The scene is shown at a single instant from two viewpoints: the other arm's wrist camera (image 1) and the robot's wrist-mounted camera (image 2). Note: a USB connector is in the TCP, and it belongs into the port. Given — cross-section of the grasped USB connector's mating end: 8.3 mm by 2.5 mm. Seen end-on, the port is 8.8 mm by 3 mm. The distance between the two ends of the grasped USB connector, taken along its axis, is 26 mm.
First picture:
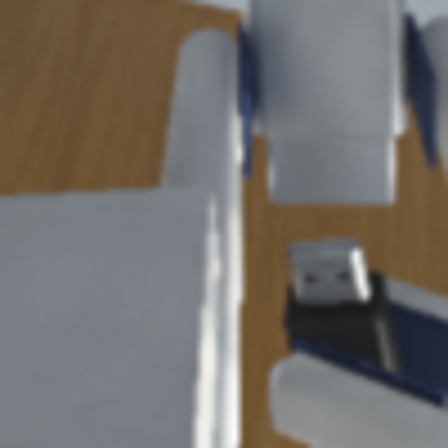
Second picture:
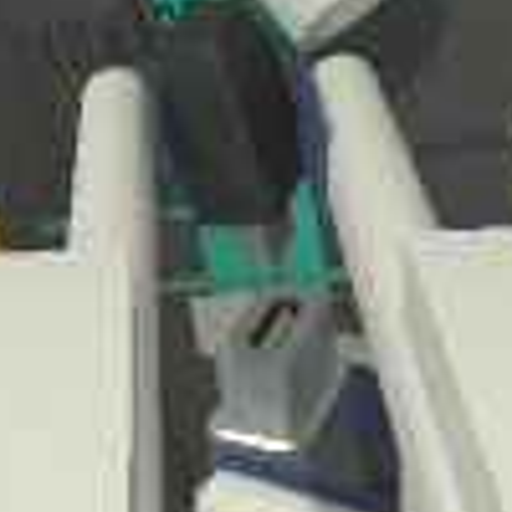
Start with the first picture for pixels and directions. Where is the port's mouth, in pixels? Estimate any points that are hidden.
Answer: (333, 188)
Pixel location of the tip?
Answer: (322, 246)
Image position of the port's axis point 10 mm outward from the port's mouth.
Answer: (337, 270)
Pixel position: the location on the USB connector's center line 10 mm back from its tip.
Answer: (338, 316)
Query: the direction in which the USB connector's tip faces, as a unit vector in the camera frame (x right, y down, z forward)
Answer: [-0.22, -0.87, -0.44]
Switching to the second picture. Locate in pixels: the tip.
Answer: (275, 252)
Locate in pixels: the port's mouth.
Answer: (275, 323)
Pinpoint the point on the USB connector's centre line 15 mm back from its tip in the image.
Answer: (232, 121)
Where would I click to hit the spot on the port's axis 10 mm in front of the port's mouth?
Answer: (267, 234)
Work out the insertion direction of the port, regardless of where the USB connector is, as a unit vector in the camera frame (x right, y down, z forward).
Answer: [0.13, 0.89, 0.43]
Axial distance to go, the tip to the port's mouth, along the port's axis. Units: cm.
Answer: 0.71 cm
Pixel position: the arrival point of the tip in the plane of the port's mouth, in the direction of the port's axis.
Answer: (280, 314)
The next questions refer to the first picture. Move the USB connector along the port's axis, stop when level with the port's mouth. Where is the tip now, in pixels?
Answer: (319, 188)
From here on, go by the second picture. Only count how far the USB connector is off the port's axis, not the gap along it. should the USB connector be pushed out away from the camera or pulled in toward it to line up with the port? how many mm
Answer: pulled in toward the camera, 1.4 mm
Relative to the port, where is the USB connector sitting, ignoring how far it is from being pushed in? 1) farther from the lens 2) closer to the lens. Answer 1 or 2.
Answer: 1
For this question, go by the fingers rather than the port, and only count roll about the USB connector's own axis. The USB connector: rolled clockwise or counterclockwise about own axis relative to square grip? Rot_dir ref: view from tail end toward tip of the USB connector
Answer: Clockwise
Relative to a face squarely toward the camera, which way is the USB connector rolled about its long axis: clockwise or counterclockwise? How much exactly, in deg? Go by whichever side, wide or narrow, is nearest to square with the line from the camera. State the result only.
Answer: 30° clockwise
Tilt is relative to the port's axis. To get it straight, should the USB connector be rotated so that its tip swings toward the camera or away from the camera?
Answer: Toward the camera
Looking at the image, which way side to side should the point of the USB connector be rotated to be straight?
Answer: Left
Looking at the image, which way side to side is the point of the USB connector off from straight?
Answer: Right
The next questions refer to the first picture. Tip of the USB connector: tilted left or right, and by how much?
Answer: Left by 8°
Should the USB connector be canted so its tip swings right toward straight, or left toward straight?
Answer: Right
